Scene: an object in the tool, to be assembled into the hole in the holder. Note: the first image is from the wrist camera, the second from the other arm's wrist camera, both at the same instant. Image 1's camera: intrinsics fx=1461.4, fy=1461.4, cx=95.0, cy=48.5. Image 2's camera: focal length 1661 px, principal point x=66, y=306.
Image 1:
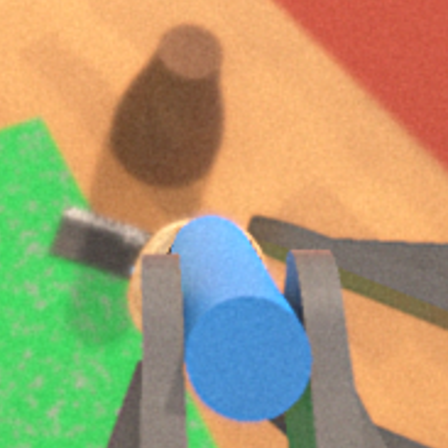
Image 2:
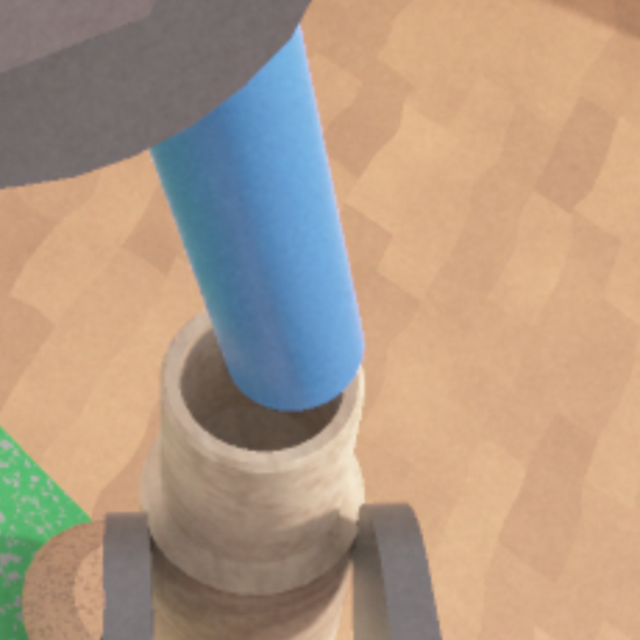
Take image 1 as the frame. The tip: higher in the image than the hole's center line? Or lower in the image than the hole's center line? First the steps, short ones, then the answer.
Tip at x=210, y=255, hole at x=209, y=276
Gap along the axis ≈ 2.3 mm
Pushed straight in, it lands at x=209, y=257
Its miss has a component of 19.3 px toward the top of the picture
Scale that way ≈ 9.21 px/mm
Offset = 19.3 / 9.21 = 2.1 mm
Answer: higher
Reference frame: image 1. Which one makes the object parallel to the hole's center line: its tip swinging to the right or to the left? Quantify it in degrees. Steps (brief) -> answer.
Tip at x=210, y=255
50 mm back along its center line: x=240, y=338
If it were straight, that would be at x=261, y=203
The difference has a component of 22.5 px to the left
At about 13.46 px/mm, that's 22.5 / 13.46 = 1.7 mm
Its rear end leans asin(1.7 / 50) = 2° that way, so its tip points to the right
Answer: left, 2°
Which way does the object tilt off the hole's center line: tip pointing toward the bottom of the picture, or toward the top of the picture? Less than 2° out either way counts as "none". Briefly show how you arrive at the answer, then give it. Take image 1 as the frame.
Tip at x=210, y=255
50 mm back along its center line: x=240, y=338
If it were straight, that would be at x=261, y=203
The difference has a component of 133.3 px toward the bottom of the picture
At about 13.59 px/mm, that's 133.3 / 13.59 = 9.8 mm
Its rear end leans asin(9.8 / 50) = 11° that way, so its tip points toward the top of the picture
Answer: up
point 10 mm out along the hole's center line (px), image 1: x=216, y=270
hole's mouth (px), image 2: x=261, y=378
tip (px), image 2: x=294, y=348
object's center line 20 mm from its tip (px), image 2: x=244, y=171
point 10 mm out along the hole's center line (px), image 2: x=269, y=292
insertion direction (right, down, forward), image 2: [0.05, 0.54, 0.84]
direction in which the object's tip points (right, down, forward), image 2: [0.25, 0.48, 0.84]
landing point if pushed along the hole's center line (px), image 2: x=291, y=367
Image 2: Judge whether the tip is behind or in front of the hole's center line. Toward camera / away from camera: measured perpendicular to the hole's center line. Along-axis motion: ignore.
behind
